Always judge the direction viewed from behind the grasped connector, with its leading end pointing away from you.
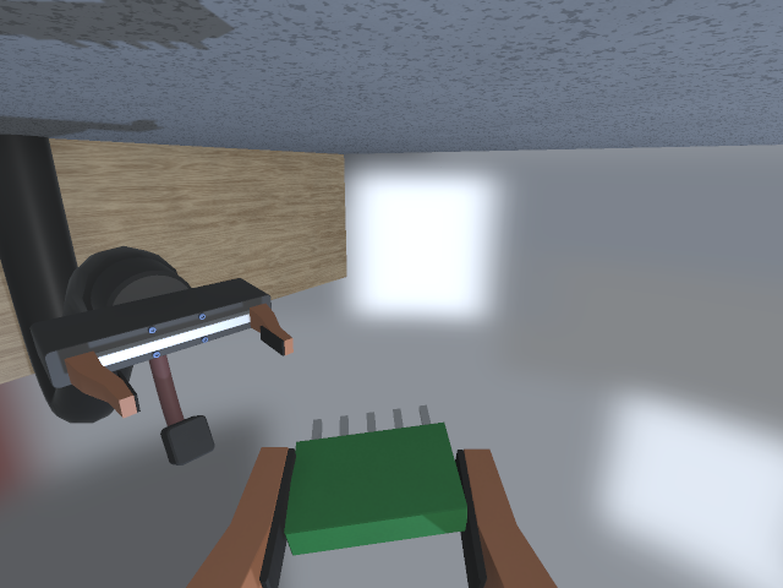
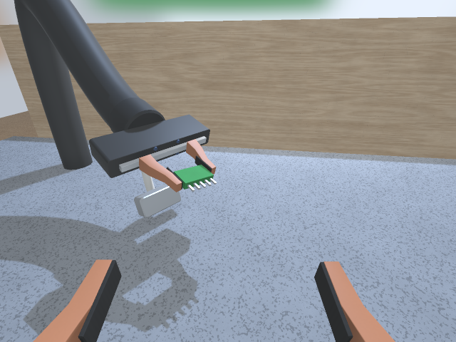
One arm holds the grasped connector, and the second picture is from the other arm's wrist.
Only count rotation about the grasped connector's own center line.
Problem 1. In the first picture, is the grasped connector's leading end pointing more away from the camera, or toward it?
Away
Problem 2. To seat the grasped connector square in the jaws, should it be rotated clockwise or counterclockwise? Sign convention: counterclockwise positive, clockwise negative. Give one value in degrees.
-6.5
